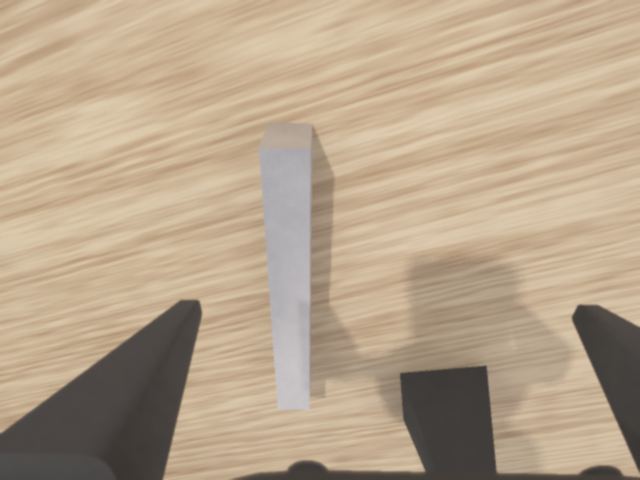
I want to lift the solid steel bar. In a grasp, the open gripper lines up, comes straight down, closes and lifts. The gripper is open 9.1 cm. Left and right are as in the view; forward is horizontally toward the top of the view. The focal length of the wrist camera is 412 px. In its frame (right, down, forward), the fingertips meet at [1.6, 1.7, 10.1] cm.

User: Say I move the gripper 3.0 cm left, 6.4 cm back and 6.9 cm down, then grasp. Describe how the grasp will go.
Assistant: It's held firmly, and lifts cleanly.
